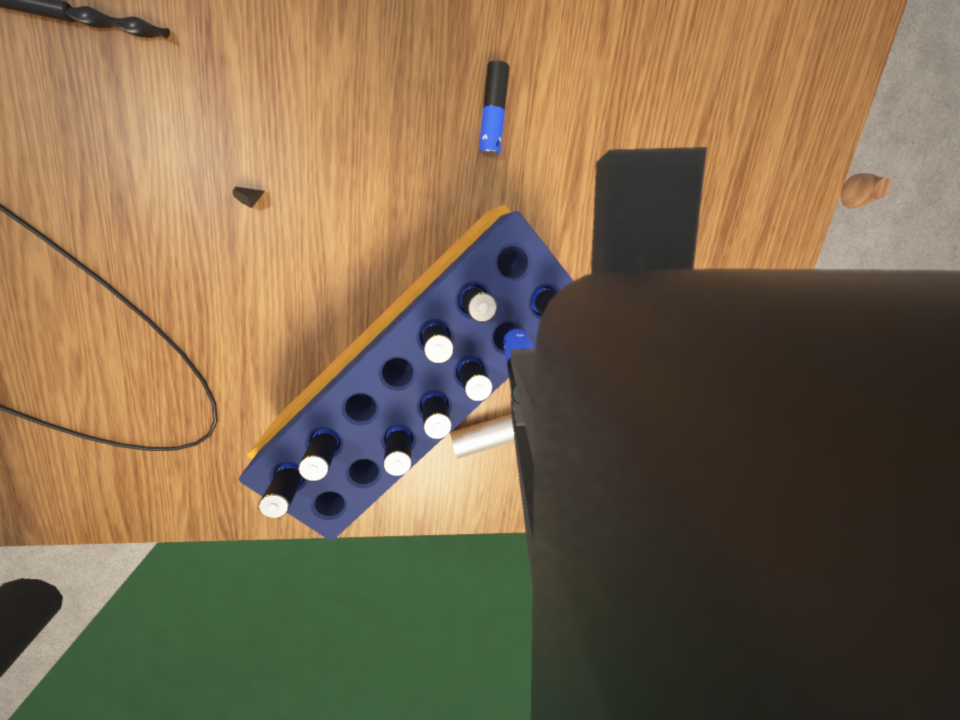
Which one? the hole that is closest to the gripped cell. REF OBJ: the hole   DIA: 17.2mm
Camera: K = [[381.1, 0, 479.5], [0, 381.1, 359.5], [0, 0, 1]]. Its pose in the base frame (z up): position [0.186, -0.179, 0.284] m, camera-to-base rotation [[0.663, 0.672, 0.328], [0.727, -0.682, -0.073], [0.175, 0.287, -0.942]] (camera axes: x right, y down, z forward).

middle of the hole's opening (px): [508, 337]
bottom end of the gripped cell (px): [516, 340]
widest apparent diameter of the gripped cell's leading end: 26 px
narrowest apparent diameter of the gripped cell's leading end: 23 px
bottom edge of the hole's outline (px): [508, 352]
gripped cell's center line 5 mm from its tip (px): [517, 345]
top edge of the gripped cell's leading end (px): [517, 328]
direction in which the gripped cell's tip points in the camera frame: [-0.01, -0.49, 0.87]
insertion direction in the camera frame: [-0.18, -0.29, 0.94]
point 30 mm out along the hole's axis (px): [523, 351]
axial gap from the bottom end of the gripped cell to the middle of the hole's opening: 9.3 mm
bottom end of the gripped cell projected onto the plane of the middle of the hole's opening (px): [512, 336]
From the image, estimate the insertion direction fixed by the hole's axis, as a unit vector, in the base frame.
[0.00, 0.00, -1.00]
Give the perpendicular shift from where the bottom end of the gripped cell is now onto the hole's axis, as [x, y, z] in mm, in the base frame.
[-1.3, -1.9, 0.0]
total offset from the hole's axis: 2.3 mm
